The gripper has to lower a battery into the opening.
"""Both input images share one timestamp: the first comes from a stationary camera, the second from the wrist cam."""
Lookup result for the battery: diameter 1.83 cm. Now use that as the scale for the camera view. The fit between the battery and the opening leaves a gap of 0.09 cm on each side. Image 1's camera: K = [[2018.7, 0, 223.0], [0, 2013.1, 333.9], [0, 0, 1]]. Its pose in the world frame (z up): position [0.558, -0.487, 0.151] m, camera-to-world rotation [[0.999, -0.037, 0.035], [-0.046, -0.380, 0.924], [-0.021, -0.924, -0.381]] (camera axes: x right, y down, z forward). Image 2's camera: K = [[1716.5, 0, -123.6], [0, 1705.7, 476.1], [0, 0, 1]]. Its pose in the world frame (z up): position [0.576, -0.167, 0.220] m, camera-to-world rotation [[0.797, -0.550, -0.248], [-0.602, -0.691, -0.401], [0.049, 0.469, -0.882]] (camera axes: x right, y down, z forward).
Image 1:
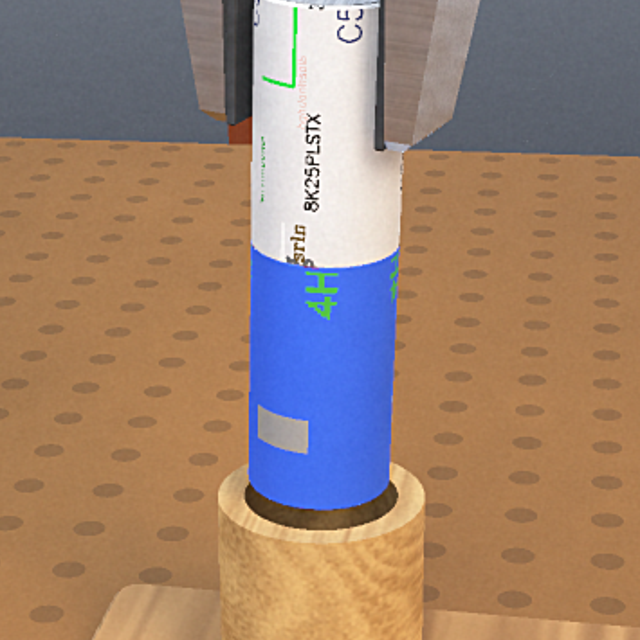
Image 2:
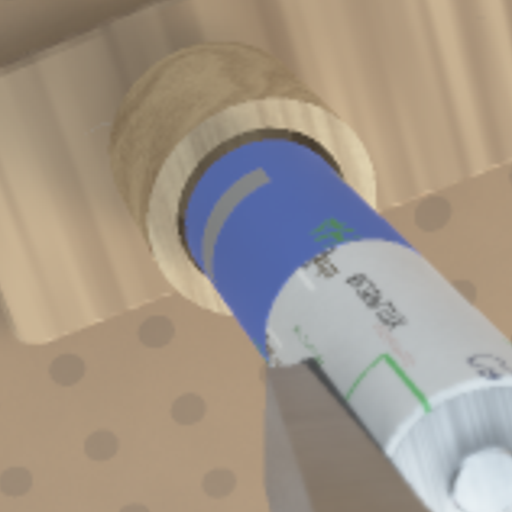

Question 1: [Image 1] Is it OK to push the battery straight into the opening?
Yes. It's lined up and straight, so guide it straight in.

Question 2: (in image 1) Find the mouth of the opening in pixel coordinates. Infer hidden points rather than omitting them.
(321, 494)

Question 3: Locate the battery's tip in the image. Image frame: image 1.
(318, 478)

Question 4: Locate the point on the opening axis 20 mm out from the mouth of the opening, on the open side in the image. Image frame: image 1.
(320, 353)

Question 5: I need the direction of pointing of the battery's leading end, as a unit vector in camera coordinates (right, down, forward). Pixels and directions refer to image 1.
[-0.01, 0.92, 0.40]

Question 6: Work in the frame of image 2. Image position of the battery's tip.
(262, 215)

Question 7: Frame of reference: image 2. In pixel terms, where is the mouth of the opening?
(262, 211)

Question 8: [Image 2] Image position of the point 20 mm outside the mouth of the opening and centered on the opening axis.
(308, 272)

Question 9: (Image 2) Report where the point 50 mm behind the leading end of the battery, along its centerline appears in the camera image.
(417, 399)

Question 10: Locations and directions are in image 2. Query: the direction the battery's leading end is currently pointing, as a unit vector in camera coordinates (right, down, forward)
[-0.08, -0.47, 0.88]

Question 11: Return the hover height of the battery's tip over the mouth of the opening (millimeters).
2.1 mm

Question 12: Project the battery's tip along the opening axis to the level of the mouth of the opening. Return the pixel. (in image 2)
(258, 209)

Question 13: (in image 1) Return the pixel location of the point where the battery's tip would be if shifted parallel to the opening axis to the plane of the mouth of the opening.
(318, 492)
